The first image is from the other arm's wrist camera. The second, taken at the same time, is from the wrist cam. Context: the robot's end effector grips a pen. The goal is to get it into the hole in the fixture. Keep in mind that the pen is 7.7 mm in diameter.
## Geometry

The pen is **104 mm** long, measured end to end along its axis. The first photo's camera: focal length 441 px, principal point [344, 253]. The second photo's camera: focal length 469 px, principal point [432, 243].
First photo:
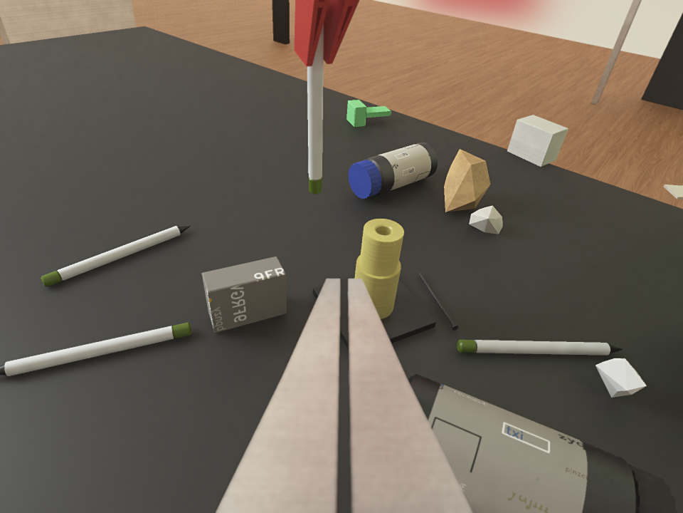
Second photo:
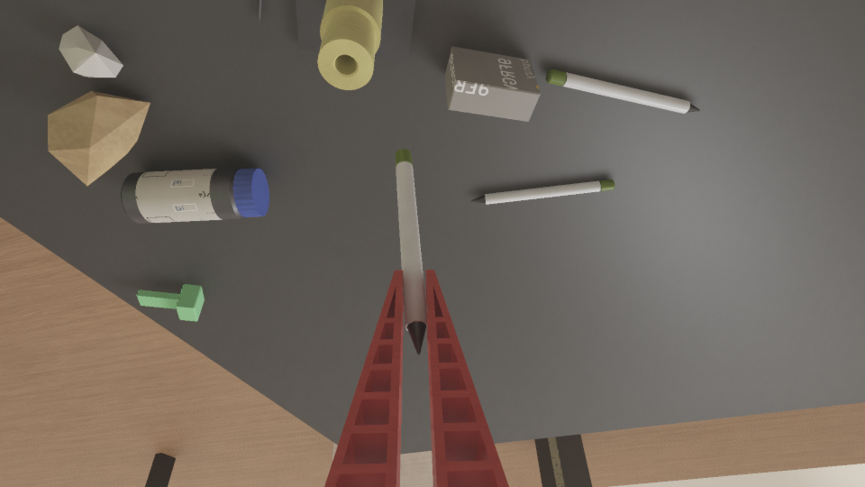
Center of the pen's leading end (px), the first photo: [315, 191]
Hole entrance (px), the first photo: [383, 229]
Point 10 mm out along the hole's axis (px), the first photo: [385, 215]
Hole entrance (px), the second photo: [345, 65]
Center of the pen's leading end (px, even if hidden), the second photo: [403, 154]
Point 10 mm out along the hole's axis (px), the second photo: [343, 79]
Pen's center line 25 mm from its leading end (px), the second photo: [405, 189]
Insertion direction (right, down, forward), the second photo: [-0.03, -0.78, 0.63]
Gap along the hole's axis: 1.23 cm
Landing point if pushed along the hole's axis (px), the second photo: [403, 137]
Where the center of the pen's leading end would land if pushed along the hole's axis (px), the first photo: [314, 209]
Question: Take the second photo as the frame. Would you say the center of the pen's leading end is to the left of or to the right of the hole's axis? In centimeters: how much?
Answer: 2.79 cm right
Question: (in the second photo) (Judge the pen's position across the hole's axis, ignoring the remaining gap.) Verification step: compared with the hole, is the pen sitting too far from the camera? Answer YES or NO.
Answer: YES
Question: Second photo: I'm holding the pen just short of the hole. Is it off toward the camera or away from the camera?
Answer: It's off away from the camera.
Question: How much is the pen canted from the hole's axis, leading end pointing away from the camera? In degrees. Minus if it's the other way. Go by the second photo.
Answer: 3
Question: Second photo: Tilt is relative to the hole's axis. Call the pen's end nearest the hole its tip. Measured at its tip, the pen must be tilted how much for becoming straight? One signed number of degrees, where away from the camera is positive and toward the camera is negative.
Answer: -3°
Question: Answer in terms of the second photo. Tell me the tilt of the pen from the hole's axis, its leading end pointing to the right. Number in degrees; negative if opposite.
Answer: -3
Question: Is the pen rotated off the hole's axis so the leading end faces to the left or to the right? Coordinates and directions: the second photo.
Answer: Left
